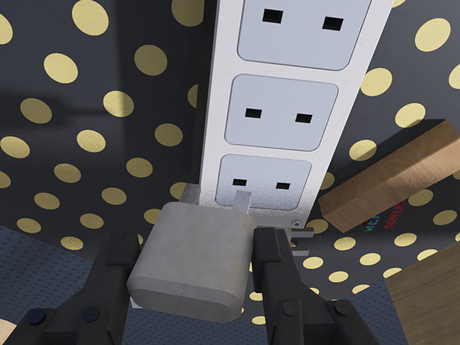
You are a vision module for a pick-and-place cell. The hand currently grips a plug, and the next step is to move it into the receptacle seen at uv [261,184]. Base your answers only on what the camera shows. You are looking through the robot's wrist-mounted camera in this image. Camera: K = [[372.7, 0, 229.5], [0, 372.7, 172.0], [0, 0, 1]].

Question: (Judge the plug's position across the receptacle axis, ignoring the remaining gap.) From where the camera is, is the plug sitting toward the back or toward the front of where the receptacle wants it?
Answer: front
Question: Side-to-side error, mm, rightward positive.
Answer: -19.8 mm
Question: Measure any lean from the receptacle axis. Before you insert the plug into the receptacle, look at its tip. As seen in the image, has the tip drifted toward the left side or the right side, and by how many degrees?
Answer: The right side, 12 degrees
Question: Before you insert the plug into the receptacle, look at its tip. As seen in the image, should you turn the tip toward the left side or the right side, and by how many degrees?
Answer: The left side, 12 degrees
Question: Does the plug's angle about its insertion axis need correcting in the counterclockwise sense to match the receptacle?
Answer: No.
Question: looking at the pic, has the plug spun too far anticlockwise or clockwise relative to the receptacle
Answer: anticlockwise
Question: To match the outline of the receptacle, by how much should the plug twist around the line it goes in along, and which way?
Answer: Clockwise, 6°.
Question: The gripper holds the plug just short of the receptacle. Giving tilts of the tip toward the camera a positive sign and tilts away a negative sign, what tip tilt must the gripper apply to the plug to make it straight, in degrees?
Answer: +4°
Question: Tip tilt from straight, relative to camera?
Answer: 4° away from the camera.
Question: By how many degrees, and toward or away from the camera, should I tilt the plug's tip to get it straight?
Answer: 4 degrees, toward the camera.
